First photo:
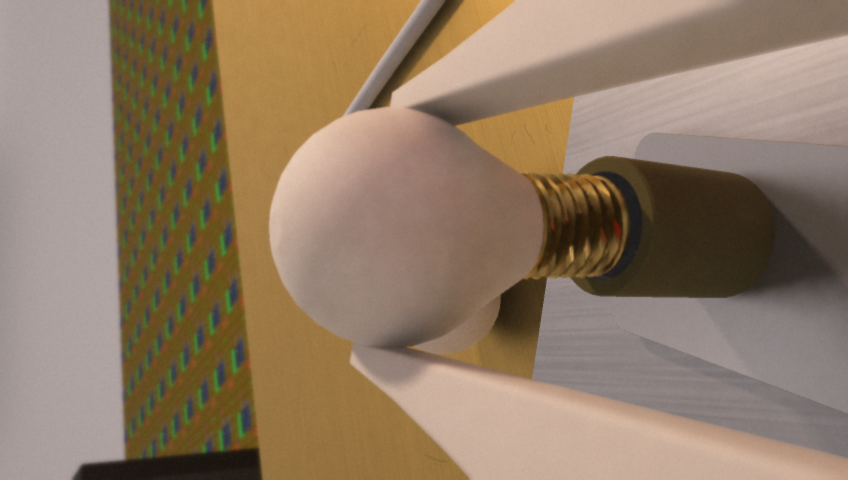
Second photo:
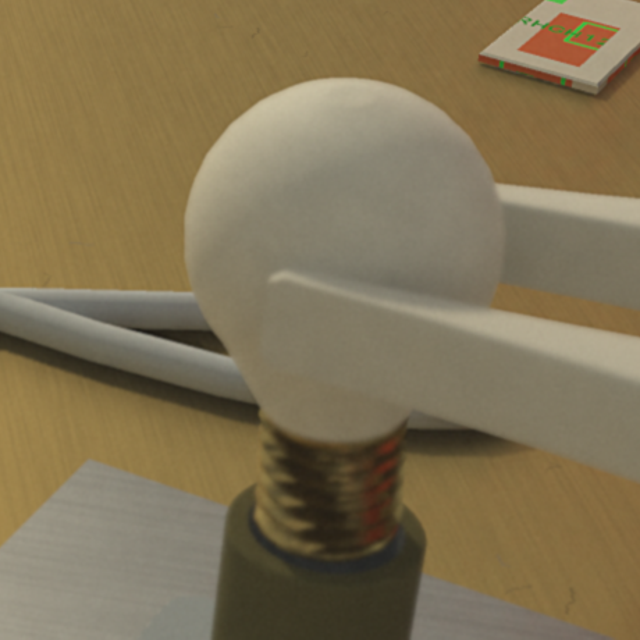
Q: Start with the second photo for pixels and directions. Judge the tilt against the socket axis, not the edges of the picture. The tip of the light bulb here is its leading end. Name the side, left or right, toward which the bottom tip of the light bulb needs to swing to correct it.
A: left
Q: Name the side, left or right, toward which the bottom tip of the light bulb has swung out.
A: right
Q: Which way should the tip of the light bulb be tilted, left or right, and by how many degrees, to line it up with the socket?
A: Left, 4 degrees
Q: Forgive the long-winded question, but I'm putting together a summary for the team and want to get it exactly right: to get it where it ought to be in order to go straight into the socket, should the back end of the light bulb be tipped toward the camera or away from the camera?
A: Away
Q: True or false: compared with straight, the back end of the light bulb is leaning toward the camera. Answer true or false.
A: true
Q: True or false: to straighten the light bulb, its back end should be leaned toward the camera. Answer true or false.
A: false
